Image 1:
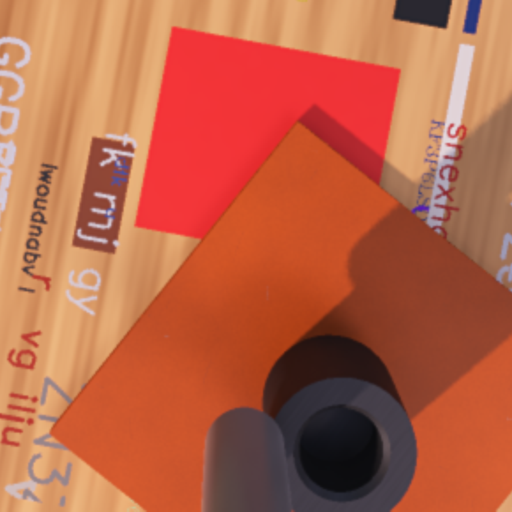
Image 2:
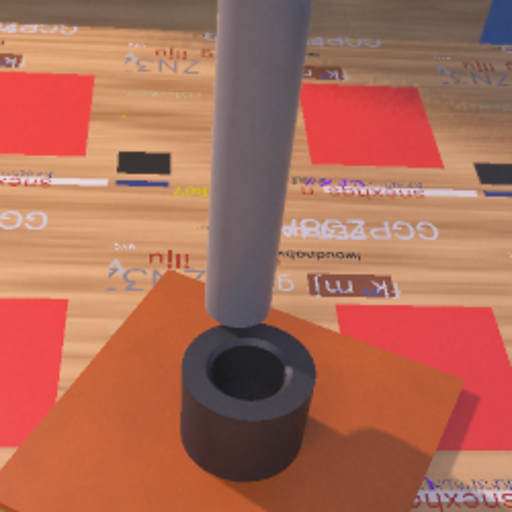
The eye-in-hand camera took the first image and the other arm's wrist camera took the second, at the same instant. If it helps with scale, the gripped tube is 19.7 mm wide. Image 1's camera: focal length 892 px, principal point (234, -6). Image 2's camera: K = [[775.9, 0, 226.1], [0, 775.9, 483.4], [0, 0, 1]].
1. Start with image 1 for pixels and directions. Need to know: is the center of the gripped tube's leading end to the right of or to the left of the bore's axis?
left
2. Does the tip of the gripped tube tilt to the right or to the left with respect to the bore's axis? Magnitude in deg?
0°
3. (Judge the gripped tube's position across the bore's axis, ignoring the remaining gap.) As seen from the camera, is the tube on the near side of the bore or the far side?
near
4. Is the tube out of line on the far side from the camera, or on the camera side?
On the camera side, 5.8 mm.
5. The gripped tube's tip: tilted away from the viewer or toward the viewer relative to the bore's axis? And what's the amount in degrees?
0°
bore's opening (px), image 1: (342, 453)
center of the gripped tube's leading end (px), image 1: (244, 447)
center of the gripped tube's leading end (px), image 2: (237, 304)
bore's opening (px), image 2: (249, 368)
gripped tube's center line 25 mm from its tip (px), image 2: (244, 232)
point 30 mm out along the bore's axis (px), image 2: (258, 283)
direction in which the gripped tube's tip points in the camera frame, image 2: [-0.06, 0.57, 0.82]
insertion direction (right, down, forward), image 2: [-0.06, 0.57, 0.82]
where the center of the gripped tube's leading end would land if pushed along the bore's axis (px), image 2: (237, 308)
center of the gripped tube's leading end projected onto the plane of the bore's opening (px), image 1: (244, 443)
